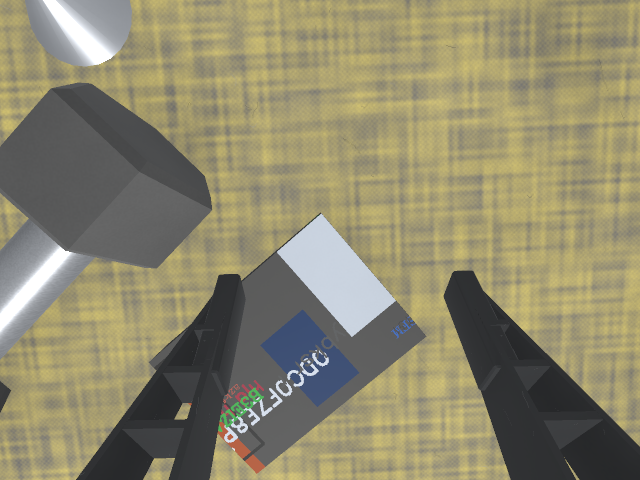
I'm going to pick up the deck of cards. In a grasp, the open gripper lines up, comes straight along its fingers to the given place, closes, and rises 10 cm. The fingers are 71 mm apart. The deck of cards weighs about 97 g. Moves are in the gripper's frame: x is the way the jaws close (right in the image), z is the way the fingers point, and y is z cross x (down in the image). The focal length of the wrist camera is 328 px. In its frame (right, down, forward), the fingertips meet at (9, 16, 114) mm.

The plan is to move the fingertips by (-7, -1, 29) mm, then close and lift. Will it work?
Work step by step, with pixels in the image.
Open fingertips: (237, 232) and (410, 230)
Their height above the table: 15 mm
Way in: clear.
The fingers overlap it by 9 mm from their tips.
They meet a corner or a slope.
That's too steep for friction to hold.
Answer: No.

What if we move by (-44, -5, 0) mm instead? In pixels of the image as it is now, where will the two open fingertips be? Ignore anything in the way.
(110, 279) and (321, 276)

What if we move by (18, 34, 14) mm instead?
(300, 312) and (457, 309)

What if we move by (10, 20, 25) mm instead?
(281, 273) and (439, 270)

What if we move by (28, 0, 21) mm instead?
(323, 244) and (501, 242)

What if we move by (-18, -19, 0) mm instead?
(174, 248) and (404, 244)

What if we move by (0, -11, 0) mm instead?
(238, 265) and (455, 262)

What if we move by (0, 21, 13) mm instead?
(256, 294) and (425, 291)
